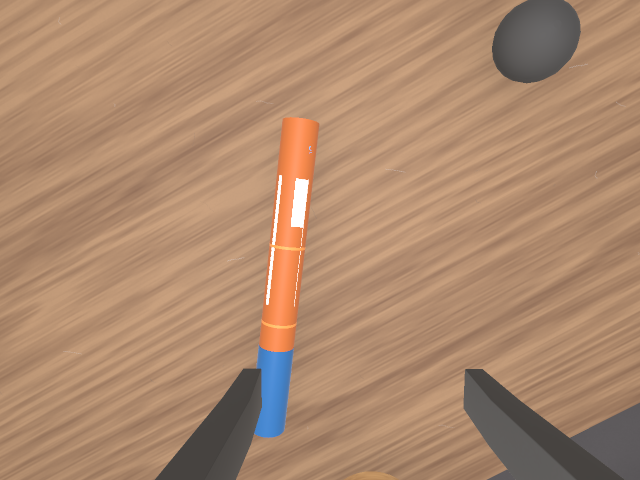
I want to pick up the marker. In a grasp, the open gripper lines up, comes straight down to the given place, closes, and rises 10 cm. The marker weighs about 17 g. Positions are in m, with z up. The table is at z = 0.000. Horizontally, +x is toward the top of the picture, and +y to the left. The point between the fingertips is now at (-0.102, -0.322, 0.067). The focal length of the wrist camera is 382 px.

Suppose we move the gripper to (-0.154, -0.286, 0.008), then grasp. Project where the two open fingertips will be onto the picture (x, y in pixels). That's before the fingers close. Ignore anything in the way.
(204, 433) and (335, 434)

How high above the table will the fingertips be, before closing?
0.008 m

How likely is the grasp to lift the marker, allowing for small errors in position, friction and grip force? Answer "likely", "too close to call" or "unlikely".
too close to call

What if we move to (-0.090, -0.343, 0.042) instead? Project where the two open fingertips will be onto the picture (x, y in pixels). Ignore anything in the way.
(329, 323) and (497, 323)
